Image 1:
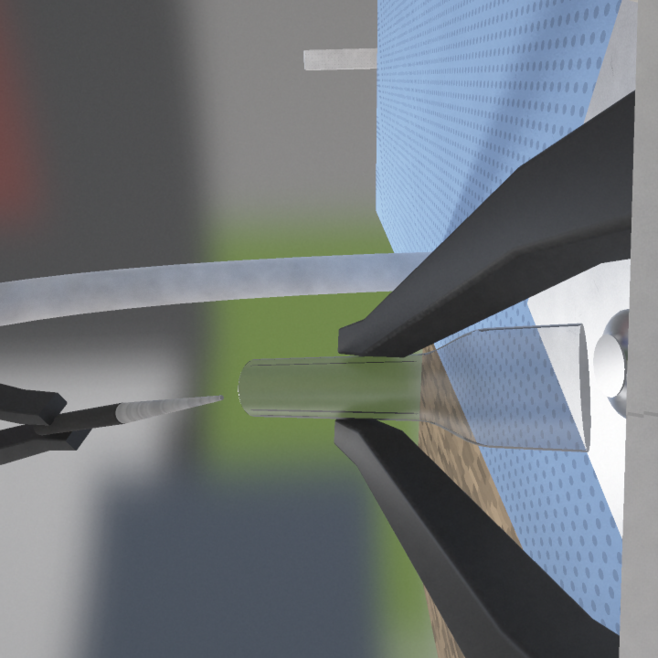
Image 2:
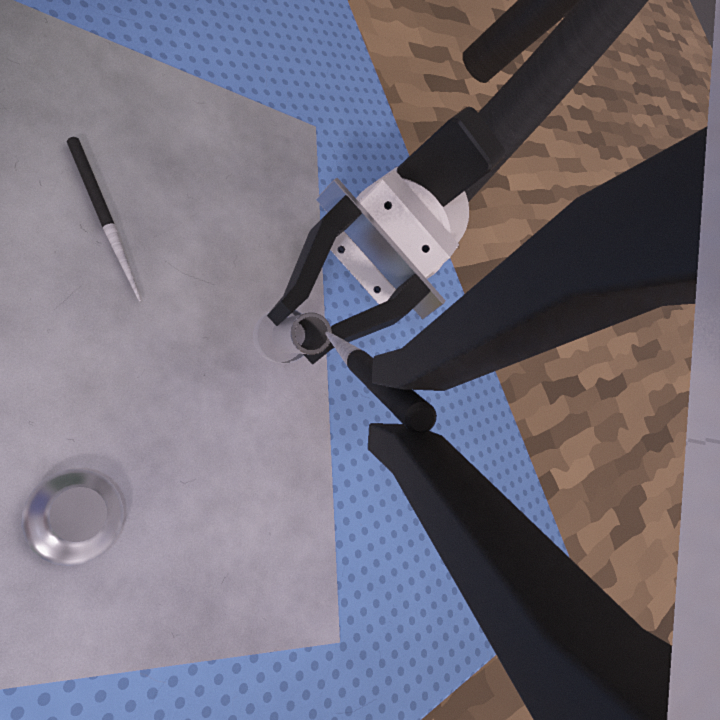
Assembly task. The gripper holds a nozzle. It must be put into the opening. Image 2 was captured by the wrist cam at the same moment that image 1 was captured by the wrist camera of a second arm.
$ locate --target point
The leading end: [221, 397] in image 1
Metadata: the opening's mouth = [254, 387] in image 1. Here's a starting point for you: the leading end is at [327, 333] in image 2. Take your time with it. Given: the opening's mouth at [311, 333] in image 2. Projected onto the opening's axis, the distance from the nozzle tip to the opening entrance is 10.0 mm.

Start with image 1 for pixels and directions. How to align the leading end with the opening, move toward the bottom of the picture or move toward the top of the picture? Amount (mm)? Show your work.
Leading end at [221, 397], opening at [254, 387]
Gap along the axis ≈ 10.0 mm
Pushed straight in, it lands at [248, 397]
Its miss has a component of 10.3 px toward the bottom of the picture
Scale that way ≈ 3.41 px/mm
Offset = 10.3 / 3.41 = 3.0 mm
Answer: Up, 3.0 mm
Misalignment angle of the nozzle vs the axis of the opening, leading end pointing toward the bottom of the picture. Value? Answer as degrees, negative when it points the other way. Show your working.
Leading end at [221, 397]
50 mm back along its center line: [125, 412]
If it were straight, that would be at [106, 396]
The difference has a component of 16.5 px toward the bottom of the picture
At about 2.9 px/mm, that's 16.5 / 2.9 = 5.7 mm
Its rear end leans asin(5.7 / 50) = 7° that way, so its leading end points toward the top of the picture
Answer: -7
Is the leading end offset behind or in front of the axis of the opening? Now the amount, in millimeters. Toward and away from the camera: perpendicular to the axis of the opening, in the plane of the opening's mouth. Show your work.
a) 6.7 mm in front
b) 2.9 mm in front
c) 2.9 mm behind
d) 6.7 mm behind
Leading end at [221, 397], opening at [254, 387]
Gap along the axis ≈ 10.0 mm
Pushed straight in, it lands at [248, 397]
Its miss has a component of 5.9 px toward the viewer
Scale that way ≈ 2.01 px/mm
Offset = 5.9 / 2.01 = 2.9 mm
Answer: b
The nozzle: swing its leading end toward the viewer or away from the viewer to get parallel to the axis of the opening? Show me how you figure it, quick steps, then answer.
Leading end at [221, 397]
50 mm back along its center line: [125, 412]
If it were straight, that would be at [106, 396]
The difference has a component of 17.8 px away from the viewer
At about 2.31 px/mm, that's 17.8 / 2.31 = 7.7 mm
Its rear end leans asin(7.7 / 50) = 9° that way, so its leading end points toward the viewer
Answer: Away
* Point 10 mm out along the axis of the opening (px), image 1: [228, 387]
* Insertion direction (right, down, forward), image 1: [0.88, -0.05, -0.47]
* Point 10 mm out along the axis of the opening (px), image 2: [316, 333]
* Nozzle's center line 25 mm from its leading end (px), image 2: [340, 345]
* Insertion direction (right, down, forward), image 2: [-0.27, -0.02, 0.96]
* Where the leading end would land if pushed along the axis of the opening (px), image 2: [321, 333]
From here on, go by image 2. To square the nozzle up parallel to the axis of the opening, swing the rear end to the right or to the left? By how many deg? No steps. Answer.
Right, 1°
